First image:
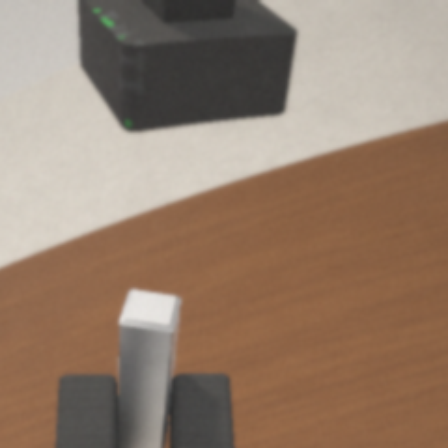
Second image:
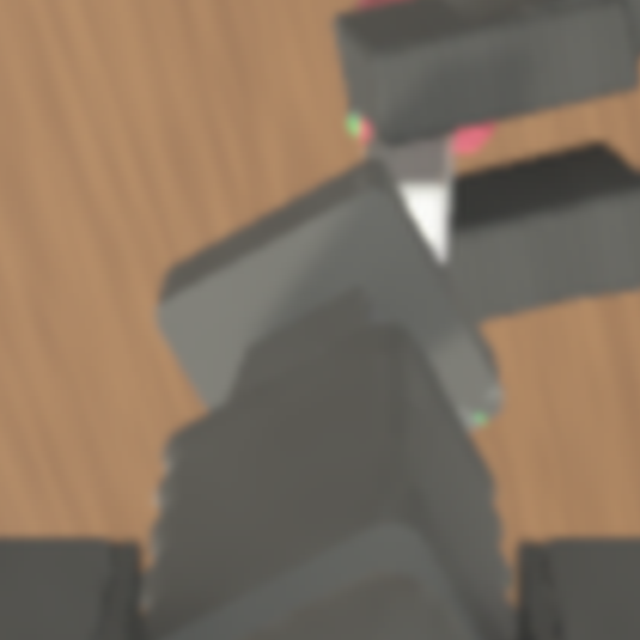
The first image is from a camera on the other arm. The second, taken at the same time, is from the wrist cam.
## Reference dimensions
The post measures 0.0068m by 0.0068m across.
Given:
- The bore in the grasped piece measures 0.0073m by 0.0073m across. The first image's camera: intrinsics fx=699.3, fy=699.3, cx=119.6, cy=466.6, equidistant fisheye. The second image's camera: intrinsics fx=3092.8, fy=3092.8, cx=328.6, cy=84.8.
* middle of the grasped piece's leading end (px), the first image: [178, 86]
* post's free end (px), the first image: [151, 306]
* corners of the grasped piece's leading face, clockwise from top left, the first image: [77, 64], [220, 48], [289, 116], [125, 136]
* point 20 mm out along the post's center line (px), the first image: [158, 168]
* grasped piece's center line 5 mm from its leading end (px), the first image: [180, 43]
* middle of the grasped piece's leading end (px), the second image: [329, 319]
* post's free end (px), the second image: [399, 232]
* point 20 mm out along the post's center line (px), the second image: [389, 303]
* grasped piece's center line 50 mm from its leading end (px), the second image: [330, 591]
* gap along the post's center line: 28 mm
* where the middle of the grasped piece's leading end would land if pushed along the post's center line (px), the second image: [352, 217]
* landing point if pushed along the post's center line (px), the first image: [164, 290]
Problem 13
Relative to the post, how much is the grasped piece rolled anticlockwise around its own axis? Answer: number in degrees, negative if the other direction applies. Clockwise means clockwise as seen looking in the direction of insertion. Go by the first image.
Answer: 29
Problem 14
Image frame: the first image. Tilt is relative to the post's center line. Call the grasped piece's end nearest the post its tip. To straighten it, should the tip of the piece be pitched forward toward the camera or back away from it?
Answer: The tip should be pitched forward toward the camera.
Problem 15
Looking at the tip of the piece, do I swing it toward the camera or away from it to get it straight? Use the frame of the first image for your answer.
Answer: Toward
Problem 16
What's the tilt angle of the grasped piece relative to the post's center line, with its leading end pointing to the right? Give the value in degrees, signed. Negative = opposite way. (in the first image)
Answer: 1
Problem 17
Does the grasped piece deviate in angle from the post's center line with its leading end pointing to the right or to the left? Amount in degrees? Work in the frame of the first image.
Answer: right, 1 deg
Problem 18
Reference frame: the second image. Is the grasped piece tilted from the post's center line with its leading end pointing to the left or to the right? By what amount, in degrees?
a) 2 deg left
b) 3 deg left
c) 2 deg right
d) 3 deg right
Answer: b
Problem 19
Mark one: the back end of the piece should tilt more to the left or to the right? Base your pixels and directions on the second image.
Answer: left
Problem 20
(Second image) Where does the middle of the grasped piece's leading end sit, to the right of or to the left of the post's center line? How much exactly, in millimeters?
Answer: left, 4 mm
